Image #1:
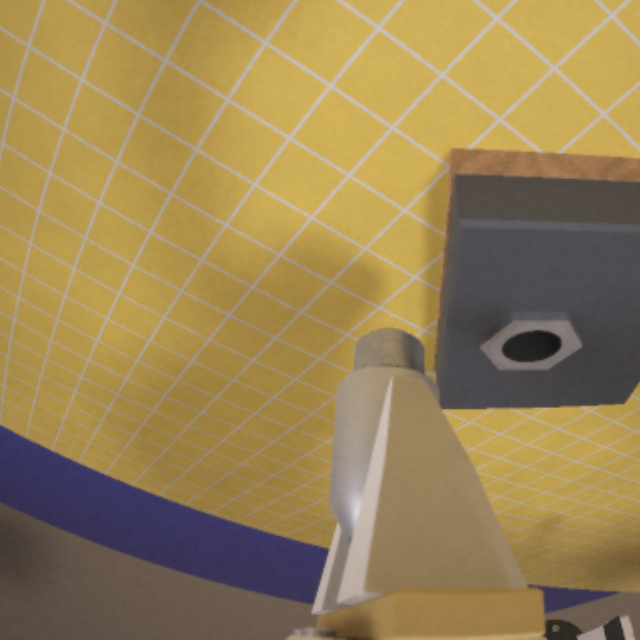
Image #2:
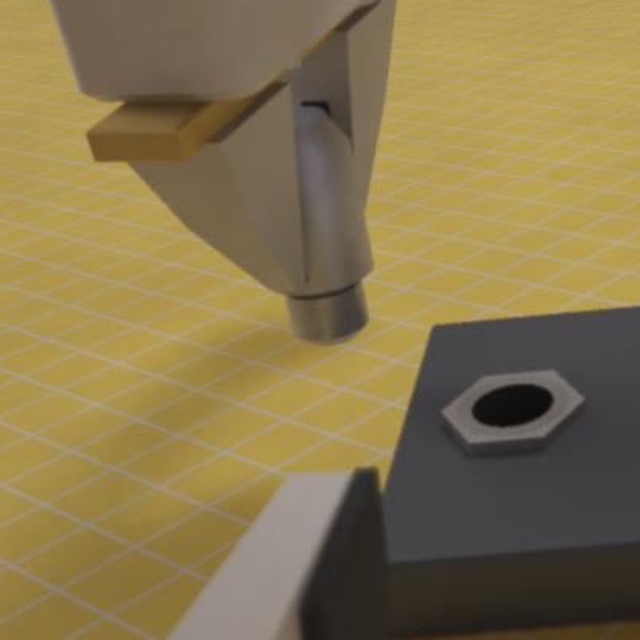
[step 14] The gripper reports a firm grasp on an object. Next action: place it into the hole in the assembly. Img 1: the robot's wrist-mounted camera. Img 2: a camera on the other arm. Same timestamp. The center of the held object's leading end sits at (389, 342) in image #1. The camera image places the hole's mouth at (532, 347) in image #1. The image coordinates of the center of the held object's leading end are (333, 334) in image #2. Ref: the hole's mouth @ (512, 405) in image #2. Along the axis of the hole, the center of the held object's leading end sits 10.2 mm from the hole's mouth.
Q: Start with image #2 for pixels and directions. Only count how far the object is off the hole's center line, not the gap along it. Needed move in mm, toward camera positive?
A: 26.9 mm

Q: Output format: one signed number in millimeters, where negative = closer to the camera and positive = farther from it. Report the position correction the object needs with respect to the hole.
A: -26.9
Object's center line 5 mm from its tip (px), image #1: (389, 360)
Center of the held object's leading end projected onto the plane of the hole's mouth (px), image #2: (343, 376)
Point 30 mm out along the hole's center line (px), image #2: (488, 272)
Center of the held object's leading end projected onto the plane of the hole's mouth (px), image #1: (391, 306)

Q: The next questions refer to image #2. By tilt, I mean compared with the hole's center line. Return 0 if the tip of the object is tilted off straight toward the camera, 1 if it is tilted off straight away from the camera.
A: 0

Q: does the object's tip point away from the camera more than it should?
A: no
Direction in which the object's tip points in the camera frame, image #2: [0.09, 0.91, 0.41]
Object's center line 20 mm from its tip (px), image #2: (314, 246)

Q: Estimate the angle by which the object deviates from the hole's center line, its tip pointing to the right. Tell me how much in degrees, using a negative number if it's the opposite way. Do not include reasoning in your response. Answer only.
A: -1
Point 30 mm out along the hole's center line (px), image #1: (544, 448)

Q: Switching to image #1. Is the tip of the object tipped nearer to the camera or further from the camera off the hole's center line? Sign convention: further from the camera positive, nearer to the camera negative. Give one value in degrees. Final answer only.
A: 3
